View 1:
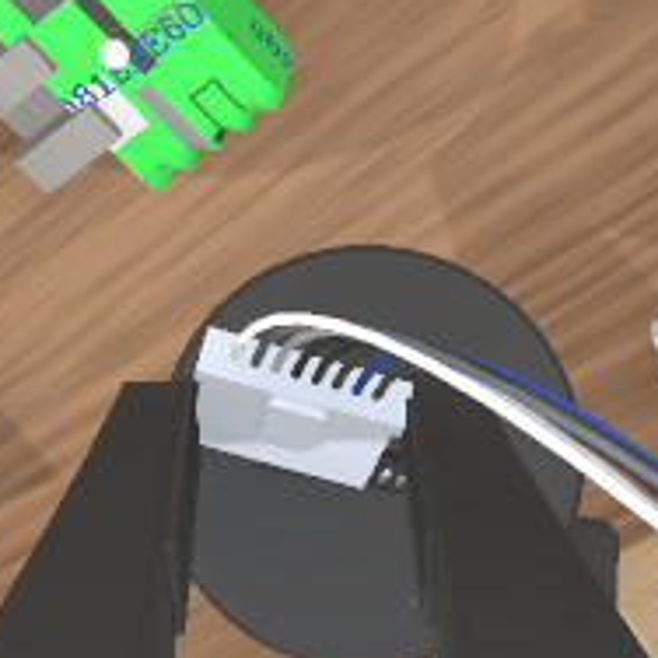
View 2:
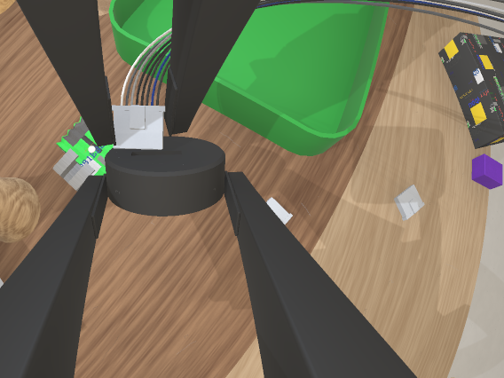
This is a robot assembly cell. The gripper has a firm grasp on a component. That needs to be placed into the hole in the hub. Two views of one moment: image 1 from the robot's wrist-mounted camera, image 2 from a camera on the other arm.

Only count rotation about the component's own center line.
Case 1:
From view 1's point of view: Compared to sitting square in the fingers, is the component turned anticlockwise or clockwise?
clockwise
